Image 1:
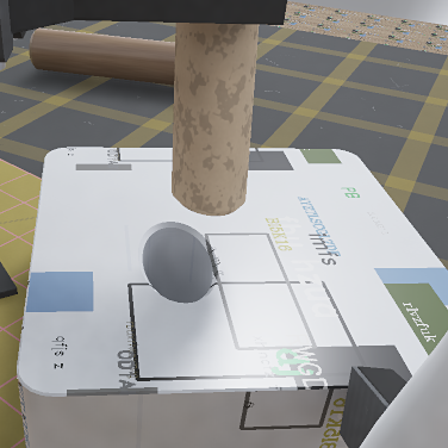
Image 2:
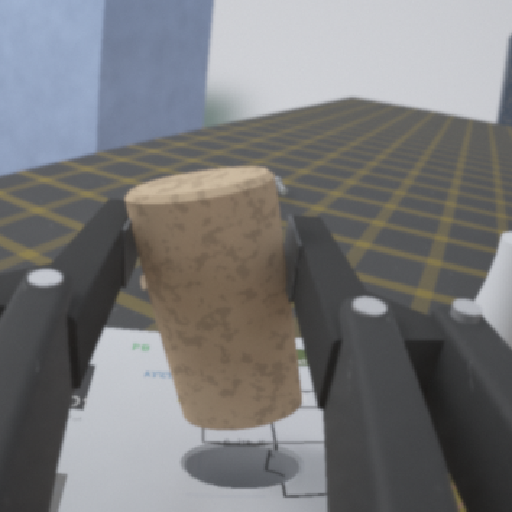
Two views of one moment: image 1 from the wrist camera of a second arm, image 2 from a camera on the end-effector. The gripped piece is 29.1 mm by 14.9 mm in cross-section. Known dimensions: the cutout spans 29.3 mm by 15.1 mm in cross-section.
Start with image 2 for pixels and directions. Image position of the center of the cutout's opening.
(243, 464)
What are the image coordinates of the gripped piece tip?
(243, 411)
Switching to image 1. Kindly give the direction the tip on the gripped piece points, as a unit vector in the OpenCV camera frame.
[-0.01, 0.92, 0.39]
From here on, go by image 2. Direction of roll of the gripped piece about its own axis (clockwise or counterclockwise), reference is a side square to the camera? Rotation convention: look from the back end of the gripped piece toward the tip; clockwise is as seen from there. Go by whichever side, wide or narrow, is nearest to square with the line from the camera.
Clockwise
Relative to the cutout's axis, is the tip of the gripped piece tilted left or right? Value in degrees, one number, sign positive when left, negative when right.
-14.0
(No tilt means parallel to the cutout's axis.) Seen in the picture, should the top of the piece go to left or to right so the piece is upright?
right
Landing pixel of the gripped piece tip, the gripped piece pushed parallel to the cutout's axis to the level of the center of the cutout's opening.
(237, 449)
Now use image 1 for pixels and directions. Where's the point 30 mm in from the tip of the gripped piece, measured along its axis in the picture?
(215, 40)
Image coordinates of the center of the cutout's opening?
(177, 258)
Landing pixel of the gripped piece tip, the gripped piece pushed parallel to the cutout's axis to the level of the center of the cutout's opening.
(201, 255)
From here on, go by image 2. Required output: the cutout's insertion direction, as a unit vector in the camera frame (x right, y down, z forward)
[-0.09, 0.96, 0.26]
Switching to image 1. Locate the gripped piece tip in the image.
(207, 198)
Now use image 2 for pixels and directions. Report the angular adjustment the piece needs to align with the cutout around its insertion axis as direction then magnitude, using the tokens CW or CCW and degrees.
CCW 3.1
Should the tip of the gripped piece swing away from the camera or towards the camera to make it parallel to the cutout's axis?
Towards
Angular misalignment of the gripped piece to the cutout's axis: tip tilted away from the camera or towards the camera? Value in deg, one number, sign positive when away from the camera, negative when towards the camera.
3.1
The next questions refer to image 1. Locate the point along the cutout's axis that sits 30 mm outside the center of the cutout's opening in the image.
(188, 125)
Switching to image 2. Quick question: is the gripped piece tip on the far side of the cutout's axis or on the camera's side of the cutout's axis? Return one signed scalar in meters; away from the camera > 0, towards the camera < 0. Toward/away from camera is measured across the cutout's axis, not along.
0.005
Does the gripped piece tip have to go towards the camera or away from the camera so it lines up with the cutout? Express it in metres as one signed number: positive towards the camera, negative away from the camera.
0.005
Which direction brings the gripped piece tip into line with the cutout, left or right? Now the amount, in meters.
Right, 0.002 m
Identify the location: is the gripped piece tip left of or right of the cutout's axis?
Left
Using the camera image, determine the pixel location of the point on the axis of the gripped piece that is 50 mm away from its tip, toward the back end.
(206, 226)
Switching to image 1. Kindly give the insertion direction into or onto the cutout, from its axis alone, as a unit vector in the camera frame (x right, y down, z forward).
[-0.04, 0.79, 0.61]
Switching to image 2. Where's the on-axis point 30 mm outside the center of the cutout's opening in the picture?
(258, 375)
